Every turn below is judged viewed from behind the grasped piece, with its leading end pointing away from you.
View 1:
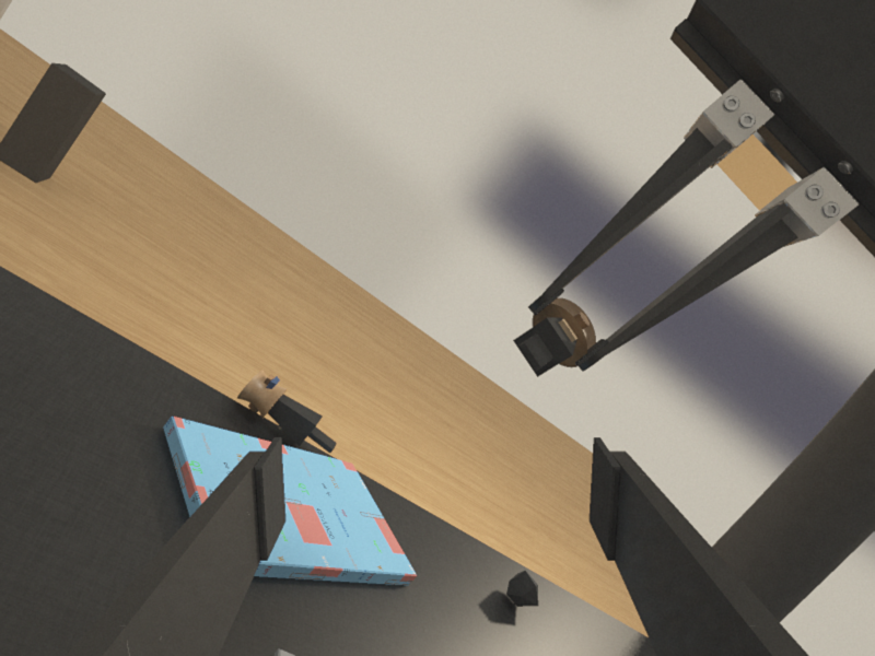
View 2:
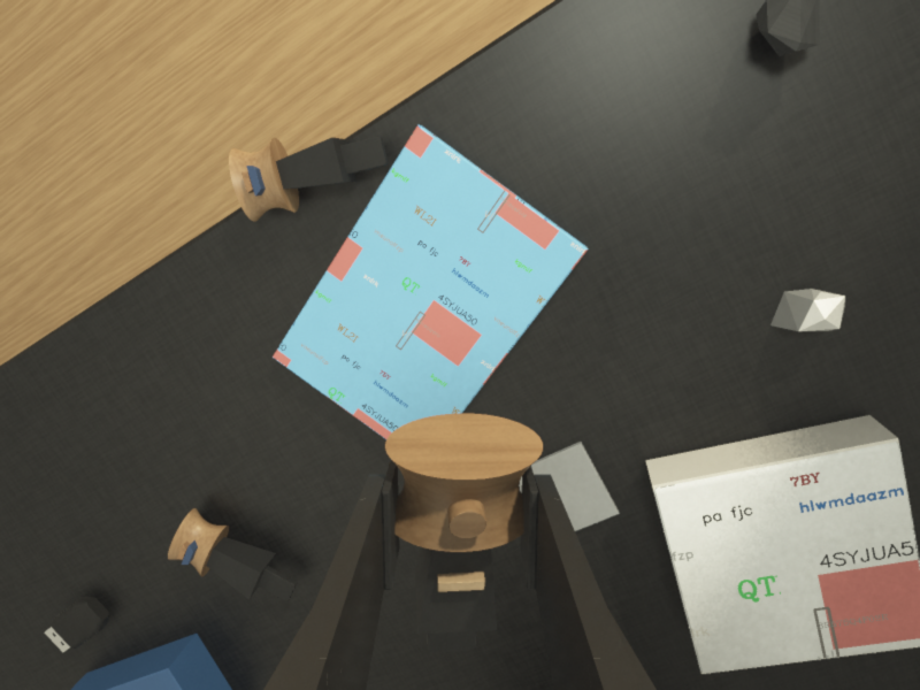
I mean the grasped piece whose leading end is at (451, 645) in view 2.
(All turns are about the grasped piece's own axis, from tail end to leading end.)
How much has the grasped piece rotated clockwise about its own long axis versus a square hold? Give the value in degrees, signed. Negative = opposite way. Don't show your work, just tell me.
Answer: -6
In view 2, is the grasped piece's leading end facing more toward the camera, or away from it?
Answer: Away
